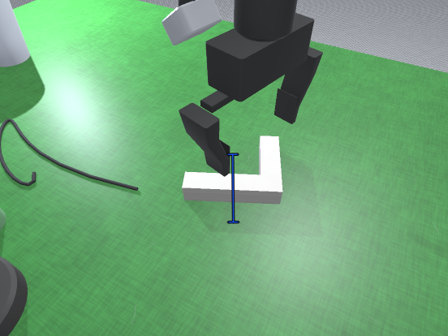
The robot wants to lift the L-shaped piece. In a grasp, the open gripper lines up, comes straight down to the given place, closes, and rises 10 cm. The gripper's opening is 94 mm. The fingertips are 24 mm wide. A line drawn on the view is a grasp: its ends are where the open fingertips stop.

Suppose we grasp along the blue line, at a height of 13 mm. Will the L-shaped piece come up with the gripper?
Yes.
